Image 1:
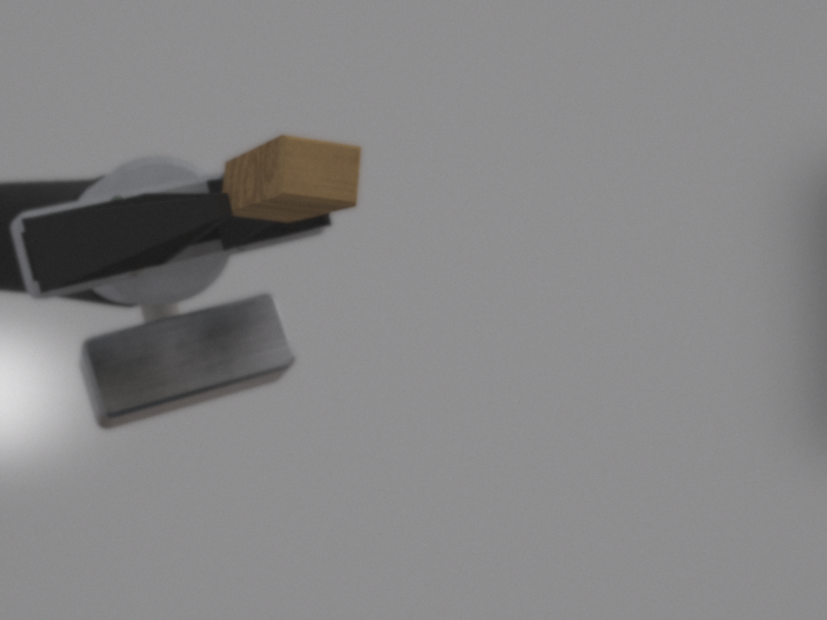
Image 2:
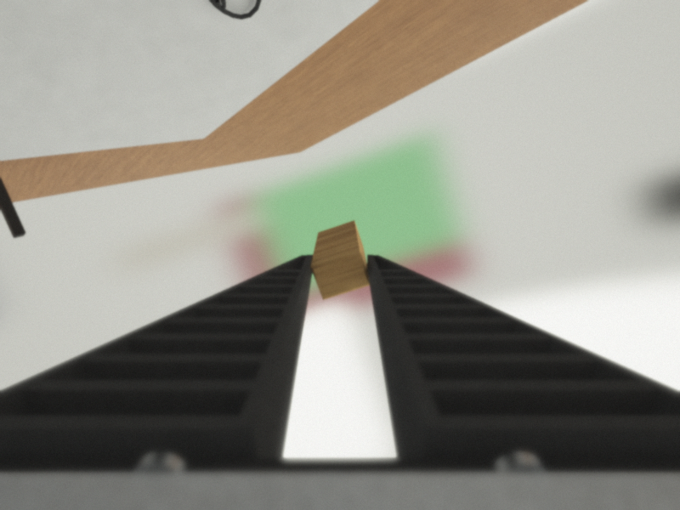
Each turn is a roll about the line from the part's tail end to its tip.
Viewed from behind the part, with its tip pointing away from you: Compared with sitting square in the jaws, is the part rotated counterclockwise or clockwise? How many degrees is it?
19° counterclockwise
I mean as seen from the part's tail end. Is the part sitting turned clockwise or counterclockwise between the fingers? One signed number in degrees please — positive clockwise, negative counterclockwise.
-19
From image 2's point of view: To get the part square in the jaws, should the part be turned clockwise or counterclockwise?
clockwise
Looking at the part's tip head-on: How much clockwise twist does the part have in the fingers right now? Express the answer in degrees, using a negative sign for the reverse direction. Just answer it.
+19
